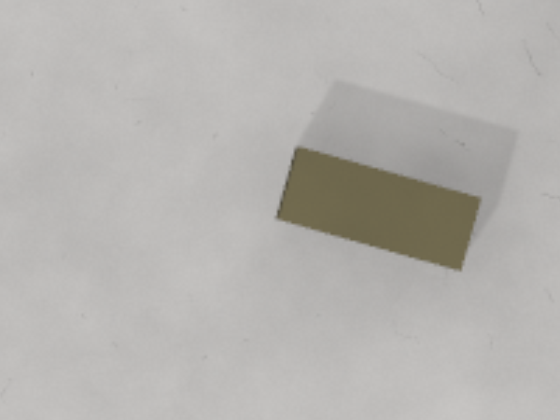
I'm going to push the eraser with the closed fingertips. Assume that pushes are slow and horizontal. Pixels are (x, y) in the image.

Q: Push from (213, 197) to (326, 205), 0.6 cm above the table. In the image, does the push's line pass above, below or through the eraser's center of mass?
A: Through it

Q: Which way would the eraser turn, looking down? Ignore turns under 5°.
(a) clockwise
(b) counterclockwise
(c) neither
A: c
